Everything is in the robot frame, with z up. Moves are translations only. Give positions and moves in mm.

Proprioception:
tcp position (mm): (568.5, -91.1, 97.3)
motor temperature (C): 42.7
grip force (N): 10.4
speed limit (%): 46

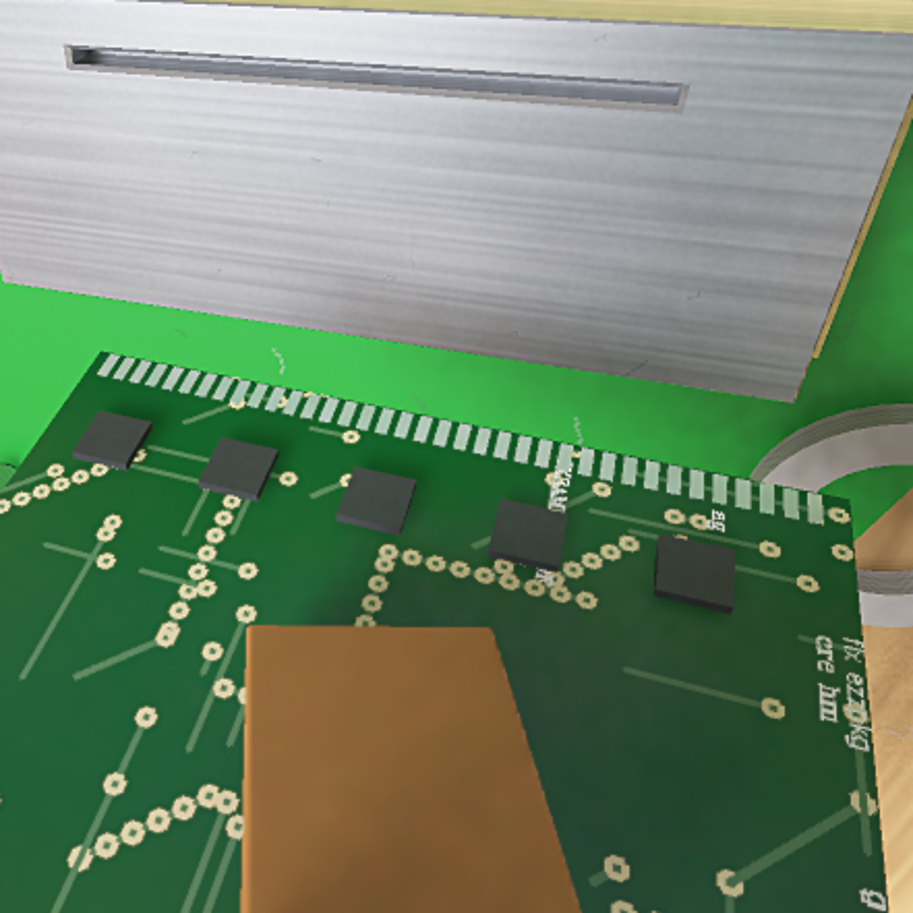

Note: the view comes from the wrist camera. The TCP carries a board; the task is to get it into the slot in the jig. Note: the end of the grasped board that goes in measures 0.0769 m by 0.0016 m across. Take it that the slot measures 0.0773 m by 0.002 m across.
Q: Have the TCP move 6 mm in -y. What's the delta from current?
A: (0.0, -6.0, 0.0)
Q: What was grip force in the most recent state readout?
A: 10.4 N
